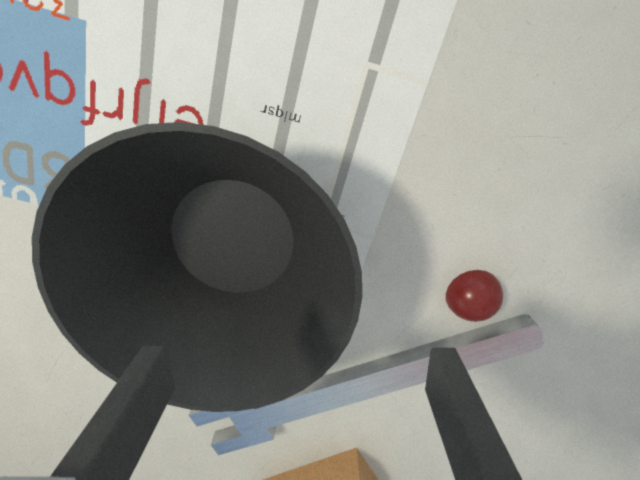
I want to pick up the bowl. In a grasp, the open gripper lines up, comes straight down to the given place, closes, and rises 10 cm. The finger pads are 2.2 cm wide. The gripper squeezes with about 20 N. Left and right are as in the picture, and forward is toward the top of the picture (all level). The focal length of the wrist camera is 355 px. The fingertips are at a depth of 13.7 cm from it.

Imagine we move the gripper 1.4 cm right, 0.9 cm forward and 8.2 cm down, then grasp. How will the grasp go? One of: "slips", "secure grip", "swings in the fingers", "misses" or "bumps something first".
swings in the fingers

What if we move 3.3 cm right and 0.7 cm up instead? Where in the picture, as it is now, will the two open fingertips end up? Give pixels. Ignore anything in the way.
(255, 381) and (524, 383)

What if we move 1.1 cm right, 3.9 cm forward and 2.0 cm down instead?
(203, 254) and (452, 254)
